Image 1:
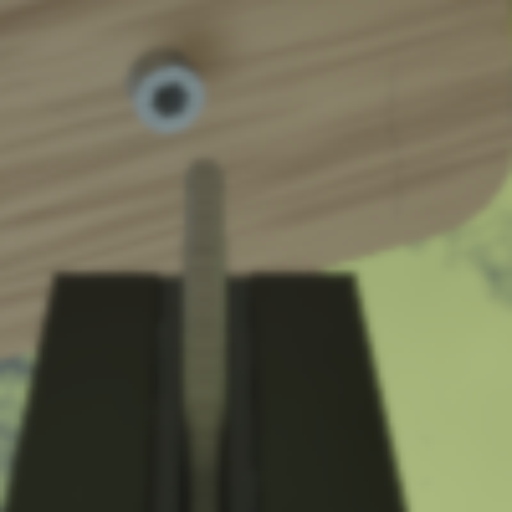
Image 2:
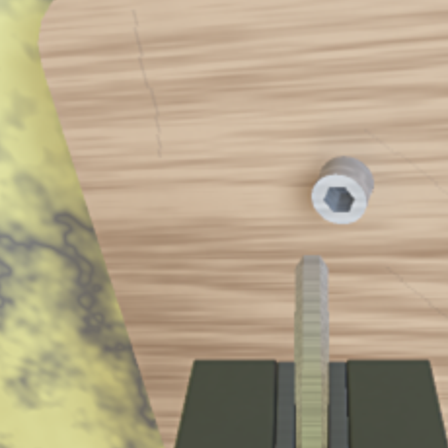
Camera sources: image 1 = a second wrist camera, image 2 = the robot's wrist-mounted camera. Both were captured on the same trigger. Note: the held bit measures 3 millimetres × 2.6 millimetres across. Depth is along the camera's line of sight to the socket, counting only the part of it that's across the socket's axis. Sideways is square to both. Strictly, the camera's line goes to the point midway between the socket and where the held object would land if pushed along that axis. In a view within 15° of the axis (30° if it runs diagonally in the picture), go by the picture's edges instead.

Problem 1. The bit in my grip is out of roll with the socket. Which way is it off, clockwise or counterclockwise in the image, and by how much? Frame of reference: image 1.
Clockwise, by 9.8°.
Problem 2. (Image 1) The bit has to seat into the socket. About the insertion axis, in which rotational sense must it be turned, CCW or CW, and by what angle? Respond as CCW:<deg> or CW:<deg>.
CCW:9.8
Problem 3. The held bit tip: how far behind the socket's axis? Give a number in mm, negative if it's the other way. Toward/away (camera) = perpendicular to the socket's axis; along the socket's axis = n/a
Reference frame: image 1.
0.0
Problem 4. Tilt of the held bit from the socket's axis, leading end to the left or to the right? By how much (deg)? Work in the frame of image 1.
13.3° right
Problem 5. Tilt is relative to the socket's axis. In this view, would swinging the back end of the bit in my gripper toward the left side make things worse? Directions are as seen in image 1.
Yes
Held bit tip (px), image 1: [204, 172]
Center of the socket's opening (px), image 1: [170, 100]
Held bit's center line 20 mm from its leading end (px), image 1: [204, 340]
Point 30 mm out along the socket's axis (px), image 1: [268, 306]
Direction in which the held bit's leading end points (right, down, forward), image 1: [0.00, -0.64, 0.77]
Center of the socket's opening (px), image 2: [339, 199]
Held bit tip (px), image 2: [311, 266]
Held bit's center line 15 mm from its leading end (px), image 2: [311, 360]
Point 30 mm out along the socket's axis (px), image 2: [261, 386]
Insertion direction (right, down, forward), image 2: [0.23, -0.66, 0.71]
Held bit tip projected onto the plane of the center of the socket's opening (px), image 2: [339, 200]
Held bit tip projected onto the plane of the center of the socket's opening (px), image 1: [169, 99]
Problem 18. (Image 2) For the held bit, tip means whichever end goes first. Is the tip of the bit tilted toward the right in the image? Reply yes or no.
no
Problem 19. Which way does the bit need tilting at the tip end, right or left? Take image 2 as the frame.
Right
